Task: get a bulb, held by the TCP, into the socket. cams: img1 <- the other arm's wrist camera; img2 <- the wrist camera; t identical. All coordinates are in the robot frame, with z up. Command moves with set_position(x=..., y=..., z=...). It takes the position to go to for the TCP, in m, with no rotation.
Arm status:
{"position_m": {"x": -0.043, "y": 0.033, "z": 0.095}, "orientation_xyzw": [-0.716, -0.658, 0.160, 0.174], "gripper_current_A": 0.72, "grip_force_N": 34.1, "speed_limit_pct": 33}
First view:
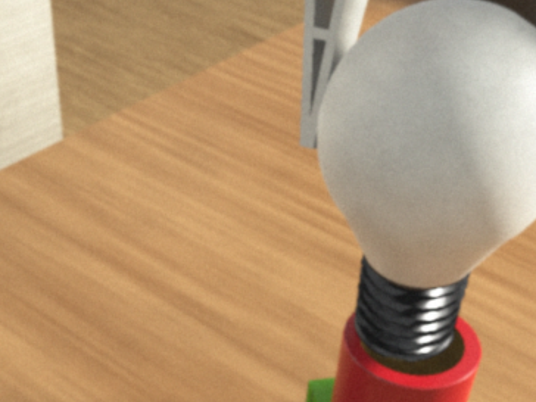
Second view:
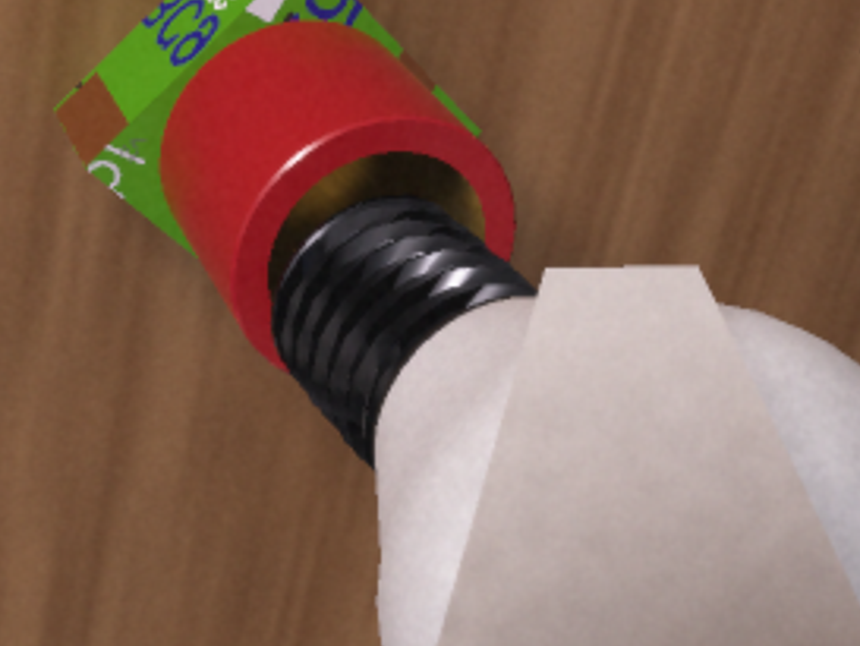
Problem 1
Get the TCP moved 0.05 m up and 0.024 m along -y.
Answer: set_position(x=-0.043, y=0.009, z=0.145)
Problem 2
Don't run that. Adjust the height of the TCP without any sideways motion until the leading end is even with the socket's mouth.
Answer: set_position(x=-0.043, y=0.033, z=0.094)
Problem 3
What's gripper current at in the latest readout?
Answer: 0.72 A
